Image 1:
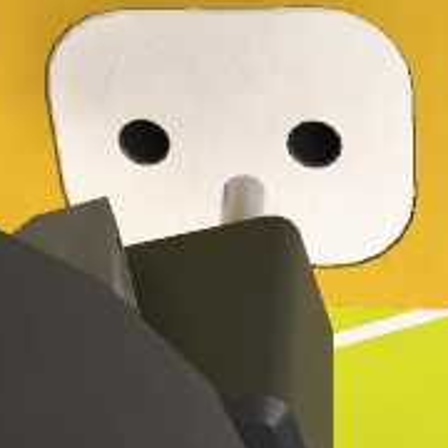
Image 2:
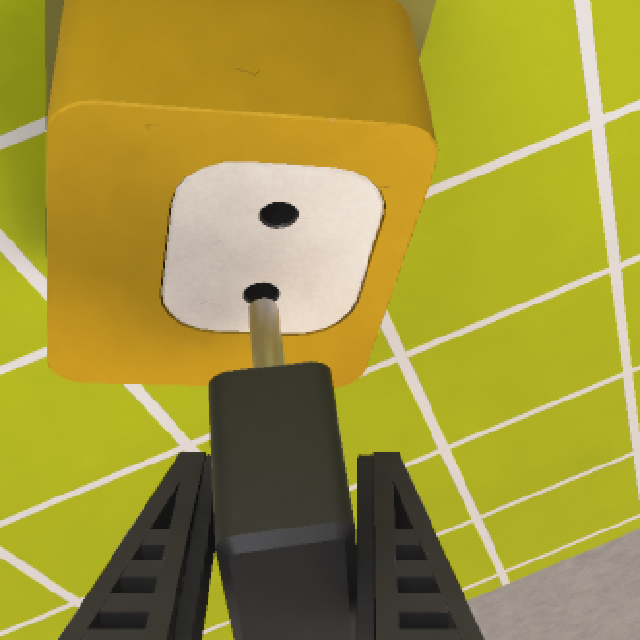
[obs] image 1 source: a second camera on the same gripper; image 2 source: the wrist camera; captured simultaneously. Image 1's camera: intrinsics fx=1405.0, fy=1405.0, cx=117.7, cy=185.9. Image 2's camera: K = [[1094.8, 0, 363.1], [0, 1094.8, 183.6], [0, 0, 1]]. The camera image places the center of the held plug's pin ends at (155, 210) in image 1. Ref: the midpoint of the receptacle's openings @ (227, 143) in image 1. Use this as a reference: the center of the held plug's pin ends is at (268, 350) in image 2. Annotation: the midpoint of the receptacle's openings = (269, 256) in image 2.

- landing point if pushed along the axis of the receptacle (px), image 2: (264, 276)
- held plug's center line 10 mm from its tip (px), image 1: (144, 266)
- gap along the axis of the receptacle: 14 mm
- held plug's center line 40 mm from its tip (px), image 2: (293, 594)
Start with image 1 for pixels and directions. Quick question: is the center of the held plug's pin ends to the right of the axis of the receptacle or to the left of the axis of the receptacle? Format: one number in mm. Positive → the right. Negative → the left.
-5
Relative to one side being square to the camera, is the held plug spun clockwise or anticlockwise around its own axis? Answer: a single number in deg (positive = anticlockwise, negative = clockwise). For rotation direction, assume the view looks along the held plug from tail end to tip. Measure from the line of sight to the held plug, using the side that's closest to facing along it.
28
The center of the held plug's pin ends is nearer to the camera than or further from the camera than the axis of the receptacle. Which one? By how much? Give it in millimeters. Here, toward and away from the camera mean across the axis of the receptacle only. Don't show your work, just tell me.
further, 2 mm
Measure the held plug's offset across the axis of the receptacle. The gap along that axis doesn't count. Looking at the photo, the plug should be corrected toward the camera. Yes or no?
Yes
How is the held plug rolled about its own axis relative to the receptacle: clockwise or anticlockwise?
anticlockwise
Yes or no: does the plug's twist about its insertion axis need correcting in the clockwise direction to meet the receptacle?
Yes
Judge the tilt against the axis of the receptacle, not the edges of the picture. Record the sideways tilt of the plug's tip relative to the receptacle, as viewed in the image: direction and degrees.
Left, 6°
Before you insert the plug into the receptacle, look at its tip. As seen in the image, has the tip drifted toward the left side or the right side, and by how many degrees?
The left side, 6 degrees
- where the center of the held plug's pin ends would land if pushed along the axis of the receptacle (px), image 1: (183, 141)
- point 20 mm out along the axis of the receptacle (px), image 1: (192, 244)
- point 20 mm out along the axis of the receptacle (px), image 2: (276, 362)
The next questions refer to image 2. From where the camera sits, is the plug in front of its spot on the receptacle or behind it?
behind
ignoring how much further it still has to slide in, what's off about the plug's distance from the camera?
it's too far
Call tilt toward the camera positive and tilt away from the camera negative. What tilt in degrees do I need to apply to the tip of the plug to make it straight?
+6°
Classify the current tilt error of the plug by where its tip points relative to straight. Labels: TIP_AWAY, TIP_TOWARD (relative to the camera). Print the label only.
TIP_AWAY
